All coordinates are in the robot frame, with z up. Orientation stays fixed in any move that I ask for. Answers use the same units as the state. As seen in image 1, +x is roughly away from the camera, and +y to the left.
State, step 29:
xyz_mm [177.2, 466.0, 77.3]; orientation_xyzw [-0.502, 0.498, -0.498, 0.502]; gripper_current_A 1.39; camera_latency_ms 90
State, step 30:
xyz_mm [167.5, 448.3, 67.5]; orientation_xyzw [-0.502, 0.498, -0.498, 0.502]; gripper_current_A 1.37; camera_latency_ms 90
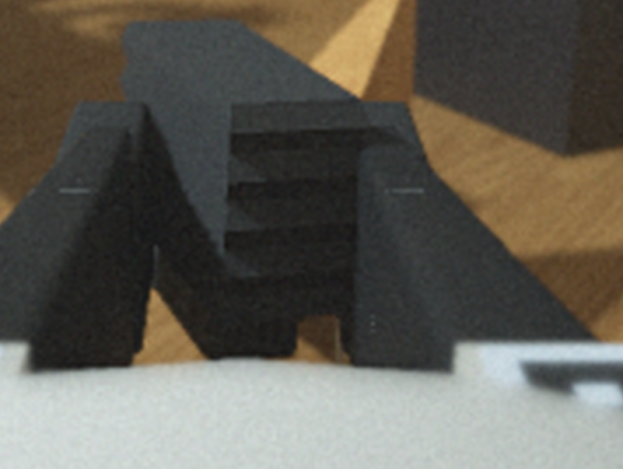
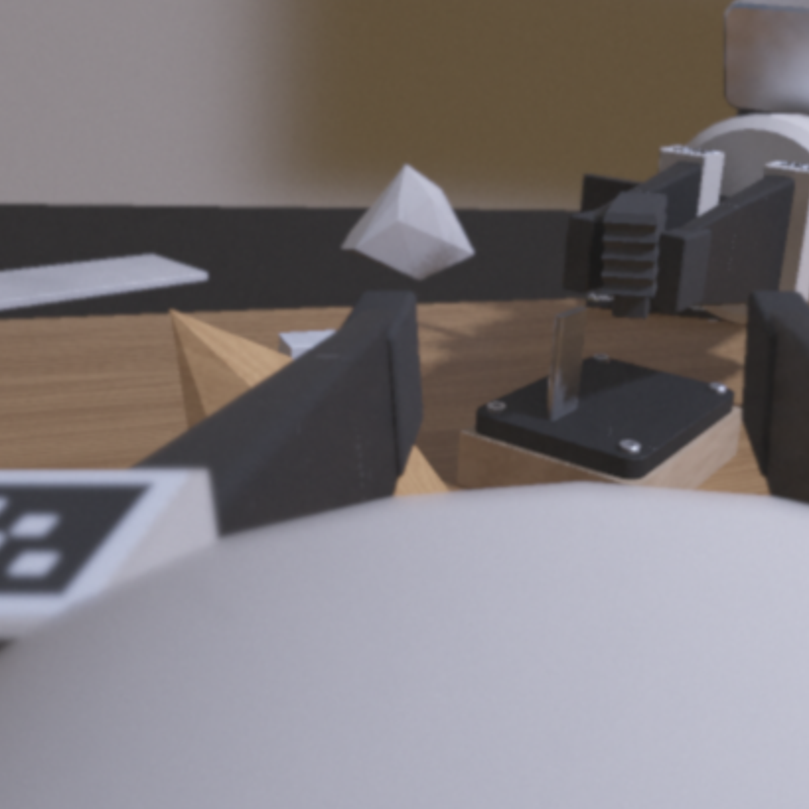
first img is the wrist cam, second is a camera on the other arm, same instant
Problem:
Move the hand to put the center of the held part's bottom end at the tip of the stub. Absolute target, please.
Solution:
[175.1, 433.4, 64.6]
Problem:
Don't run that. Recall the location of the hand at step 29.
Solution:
[177.2, 466.0, 77.3]
